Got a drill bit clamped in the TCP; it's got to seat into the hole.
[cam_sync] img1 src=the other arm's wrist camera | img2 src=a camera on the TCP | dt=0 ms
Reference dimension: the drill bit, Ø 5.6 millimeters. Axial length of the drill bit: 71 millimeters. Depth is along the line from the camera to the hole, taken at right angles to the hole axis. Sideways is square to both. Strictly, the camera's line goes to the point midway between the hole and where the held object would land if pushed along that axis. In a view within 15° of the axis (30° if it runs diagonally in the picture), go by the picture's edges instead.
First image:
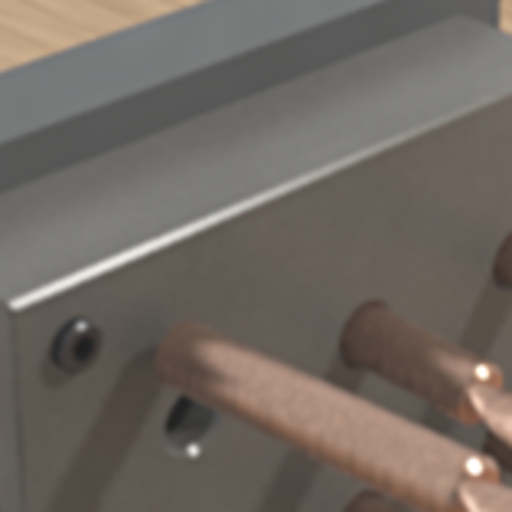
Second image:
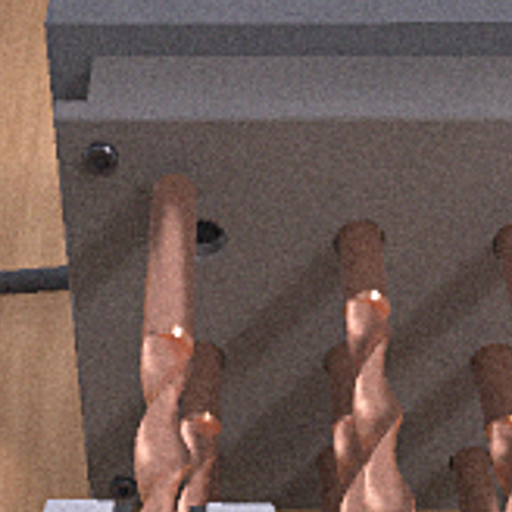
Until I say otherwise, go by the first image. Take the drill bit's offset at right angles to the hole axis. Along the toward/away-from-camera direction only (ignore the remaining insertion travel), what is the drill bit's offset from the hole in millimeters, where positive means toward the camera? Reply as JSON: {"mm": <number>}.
{"mm": 8.5}
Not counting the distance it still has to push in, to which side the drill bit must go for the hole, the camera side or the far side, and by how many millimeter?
To the far side, 8.5 mm.
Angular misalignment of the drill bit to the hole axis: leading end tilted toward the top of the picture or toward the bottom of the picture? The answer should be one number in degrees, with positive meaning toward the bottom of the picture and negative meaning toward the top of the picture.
3
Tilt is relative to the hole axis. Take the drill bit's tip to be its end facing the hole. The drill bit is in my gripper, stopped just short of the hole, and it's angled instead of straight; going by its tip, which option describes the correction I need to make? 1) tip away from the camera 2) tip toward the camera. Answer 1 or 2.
2
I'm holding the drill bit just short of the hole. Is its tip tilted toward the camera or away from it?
Away from the camera.
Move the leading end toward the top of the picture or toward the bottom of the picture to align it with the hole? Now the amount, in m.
down, 0.0041 m
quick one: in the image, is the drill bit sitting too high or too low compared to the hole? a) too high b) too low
a
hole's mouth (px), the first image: [194, 420]
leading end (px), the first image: [177, 351]
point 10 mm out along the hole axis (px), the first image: [277, 469]
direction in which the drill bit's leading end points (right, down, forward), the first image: [-0.74, -0.30, 0.60]
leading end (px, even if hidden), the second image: [174, 191]
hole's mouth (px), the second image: [201, 240]
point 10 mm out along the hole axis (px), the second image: [200, 289]
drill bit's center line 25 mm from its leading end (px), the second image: [169, 310]
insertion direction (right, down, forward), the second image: [0.03, -0.73, 0.68]
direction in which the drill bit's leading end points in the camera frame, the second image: [0.03, -0.69, 0.73]
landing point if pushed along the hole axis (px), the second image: [174, 182]
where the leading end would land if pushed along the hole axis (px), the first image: [161, 343]
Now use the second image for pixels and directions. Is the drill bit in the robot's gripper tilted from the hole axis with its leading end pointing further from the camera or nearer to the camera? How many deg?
further, 4°
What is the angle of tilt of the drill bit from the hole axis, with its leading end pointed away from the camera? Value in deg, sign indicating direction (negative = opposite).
4
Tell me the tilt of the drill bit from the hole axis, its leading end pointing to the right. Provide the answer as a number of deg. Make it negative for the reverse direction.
0
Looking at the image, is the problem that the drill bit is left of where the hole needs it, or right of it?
It's left of it.
